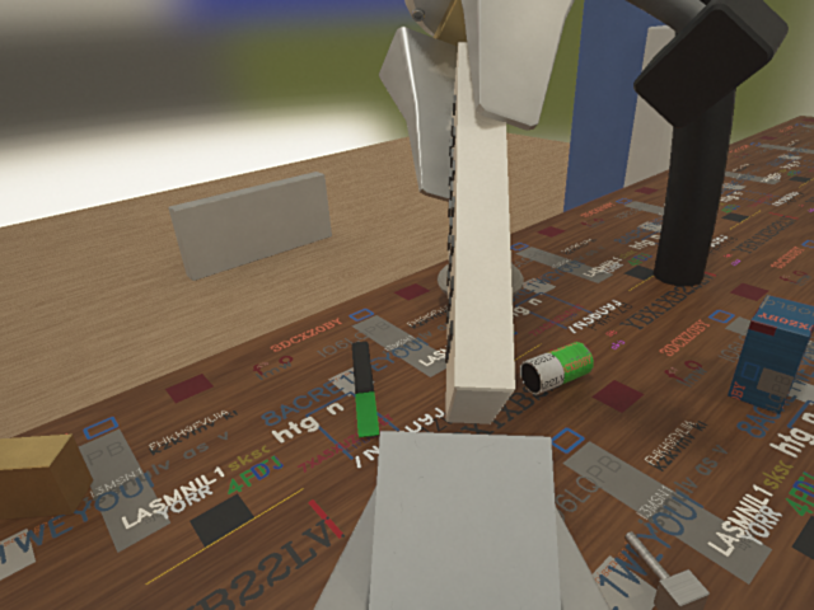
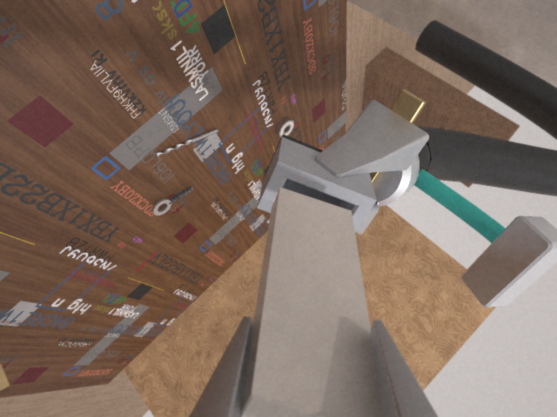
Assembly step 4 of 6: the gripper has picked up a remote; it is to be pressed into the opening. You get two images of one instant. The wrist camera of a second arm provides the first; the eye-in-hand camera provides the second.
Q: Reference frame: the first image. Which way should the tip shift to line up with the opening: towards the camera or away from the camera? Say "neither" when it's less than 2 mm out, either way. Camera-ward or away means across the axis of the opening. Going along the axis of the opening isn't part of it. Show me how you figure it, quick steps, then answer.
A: The first image: tip at [475, 409], opening at [460, 454]
The second image: tip at [311, 208], opening at [315, 204]
Let g be the gap along the axis, d the offset away from the first image's camera, and s the offset to the right in the first image
s ≈ 3.6 mm
In the first image it looks 11.1 mm out along the axis: 0.99 g - 0.13 d = 11.1
In the second image it looks -2.2 mm across the axis (right is positive): -0.88 d + 0.47 s = -2.2
Solving: g = 11.8 mm, d = 4.4 mm
Final answer: towards
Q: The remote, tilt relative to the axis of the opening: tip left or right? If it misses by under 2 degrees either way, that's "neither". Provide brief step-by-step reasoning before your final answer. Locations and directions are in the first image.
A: Tip at [475, 409]
50 mm back along its center line: [474, 235]
If it were straight, that would be at [474, 235]
The difference has a component of 0.0 px right
At about 3.52 px/mm, that's 0.0 / 3.52 = 0.0 mm
Its back end leans asin(0.0 / 50) = 0° that way
Final answer: neither
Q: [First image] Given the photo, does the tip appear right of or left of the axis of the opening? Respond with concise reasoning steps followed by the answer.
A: Tip at [475, 409], opening at [460, 454]
Gap along the axis ≈ 11.8 mm
Pushed straight in, it lands at [476, 457]
Its miss has a component of 15.2 px right
Scale that way ≈ 4.25 px/mm
Offset = 15.2 / 4.25 = 3.6 mm
Final answer: right
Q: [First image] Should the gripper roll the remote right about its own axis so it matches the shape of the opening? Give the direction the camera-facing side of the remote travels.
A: no
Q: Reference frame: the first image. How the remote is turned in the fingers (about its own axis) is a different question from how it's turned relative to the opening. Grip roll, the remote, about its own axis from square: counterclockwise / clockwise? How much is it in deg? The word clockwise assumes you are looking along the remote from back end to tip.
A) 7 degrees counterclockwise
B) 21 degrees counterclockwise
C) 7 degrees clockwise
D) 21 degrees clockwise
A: D
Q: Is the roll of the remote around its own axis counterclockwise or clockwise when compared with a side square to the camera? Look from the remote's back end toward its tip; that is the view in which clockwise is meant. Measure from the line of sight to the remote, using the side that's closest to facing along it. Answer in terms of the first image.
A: counterclockwise
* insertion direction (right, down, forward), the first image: [-0.05, 0.92, -0.39]
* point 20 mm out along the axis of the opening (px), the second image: [316, 226]
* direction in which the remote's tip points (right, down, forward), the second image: [0.07, -0.56, 0.83]
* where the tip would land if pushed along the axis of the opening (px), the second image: [311, 196]
